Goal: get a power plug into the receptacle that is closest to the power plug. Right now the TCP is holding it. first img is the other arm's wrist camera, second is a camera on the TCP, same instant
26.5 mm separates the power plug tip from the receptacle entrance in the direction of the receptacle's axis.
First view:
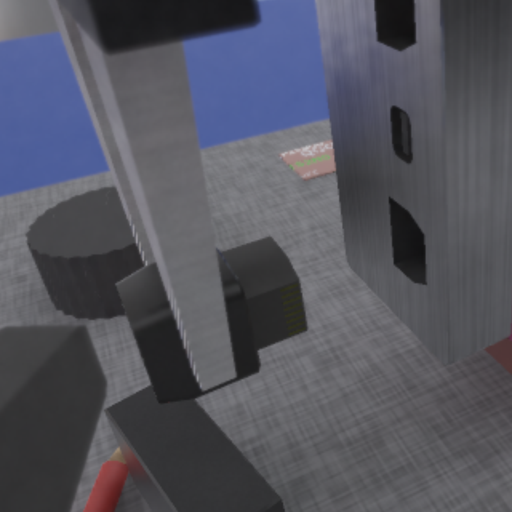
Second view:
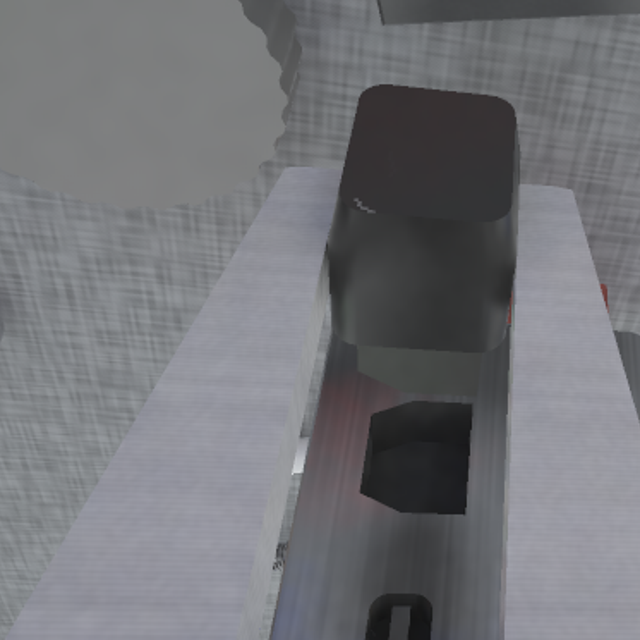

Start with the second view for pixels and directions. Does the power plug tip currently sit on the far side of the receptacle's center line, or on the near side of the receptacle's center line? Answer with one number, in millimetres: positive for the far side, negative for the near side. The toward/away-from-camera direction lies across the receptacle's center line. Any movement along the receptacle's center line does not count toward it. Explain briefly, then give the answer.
The second view: tip at [423, 334], receptacle at [418, 454]
The first view: tip at [290, 287], receptacle at [407, 245]
Let g be the gap along the axis, d the offset away from the second view's camera, and s the offset to the right in the second view
s ≈ 0.0 mm
In the second view it looks 13.8 mm out along the axis: 0.53 g + 0.85 d = 13.8
In the first view it looks 24.1 mm out along the axis: 0.91 g + 0.23 d + 0.35 s = 24.1
Solving: g = 26.6 mm, d = -0.3 mm
=> -0.3
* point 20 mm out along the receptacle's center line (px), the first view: [321, 277]
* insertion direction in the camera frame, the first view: [0.86, -0.31, 0.41]
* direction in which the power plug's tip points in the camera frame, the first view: [0.86, -0.31, 0.41]
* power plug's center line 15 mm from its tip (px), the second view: [427, 248]
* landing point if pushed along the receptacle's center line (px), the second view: [418, 455]
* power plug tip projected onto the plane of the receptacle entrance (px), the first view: [407, 244]
